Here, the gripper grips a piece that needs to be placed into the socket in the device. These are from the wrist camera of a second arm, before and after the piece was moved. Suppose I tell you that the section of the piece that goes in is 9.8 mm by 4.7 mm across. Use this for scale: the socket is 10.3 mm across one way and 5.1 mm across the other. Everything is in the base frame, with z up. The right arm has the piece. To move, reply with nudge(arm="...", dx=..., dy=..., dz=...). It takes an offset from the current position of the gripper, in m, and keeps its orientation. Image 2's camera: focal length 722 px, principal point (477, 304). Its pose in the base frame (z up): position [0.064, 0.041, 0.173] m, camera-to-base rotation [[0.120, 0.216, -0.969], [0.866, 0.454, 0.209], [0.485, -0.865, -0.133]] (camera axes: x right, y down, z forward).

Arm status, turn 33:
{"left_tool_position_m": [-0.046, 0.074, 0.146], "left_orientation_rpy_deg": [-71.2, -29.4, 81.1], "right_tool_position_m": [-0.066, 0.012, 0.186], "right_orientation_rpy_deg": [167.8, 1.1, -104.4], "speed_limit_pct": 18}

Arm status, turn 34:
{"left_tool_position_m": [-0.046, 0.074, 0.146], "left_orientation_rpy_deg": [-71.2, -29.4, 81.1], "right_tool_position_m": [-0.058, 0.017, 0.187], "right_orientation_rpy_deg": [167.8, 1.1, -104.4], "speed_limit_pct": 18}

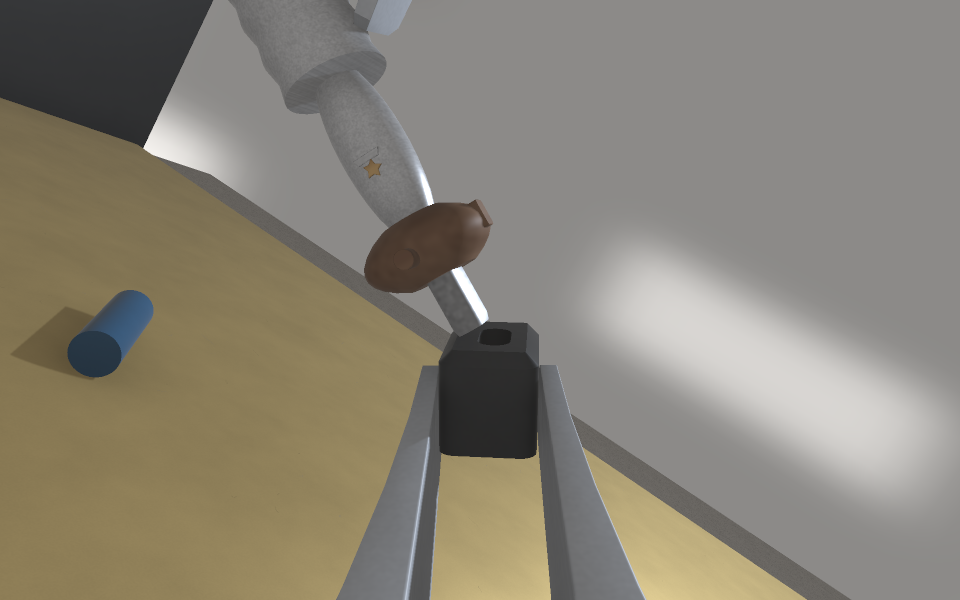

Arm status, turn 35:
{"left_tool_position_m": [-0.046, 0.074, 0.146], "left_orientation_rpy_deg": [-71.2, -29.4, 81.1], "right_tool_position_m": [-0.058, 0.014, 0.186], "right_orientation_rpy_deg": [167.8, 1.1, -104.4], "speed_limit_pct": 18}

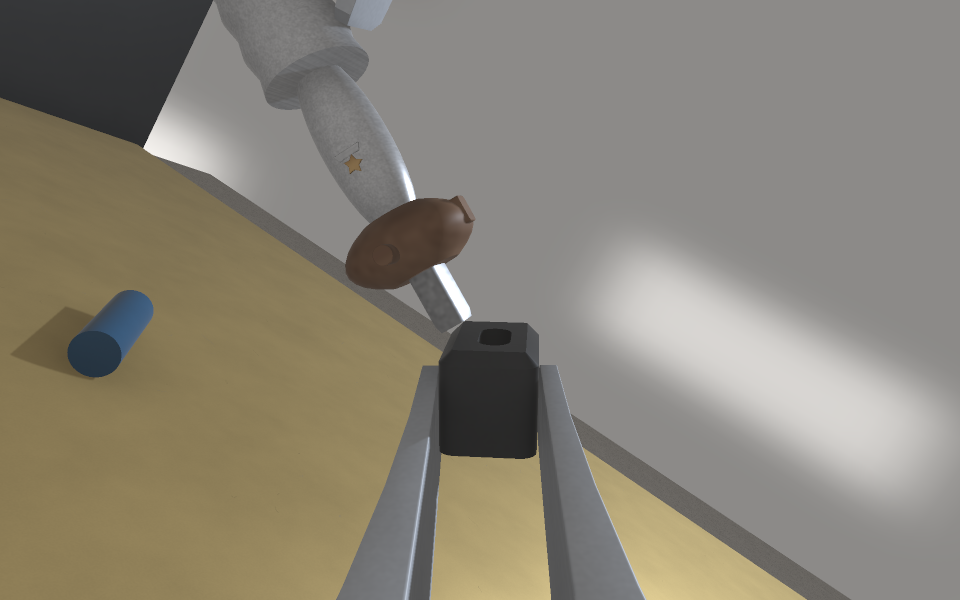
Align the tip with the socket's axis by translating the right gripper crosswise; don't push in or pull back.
nudge(arm="right", dx=-0.003, dy=0.006, dz=0.003)
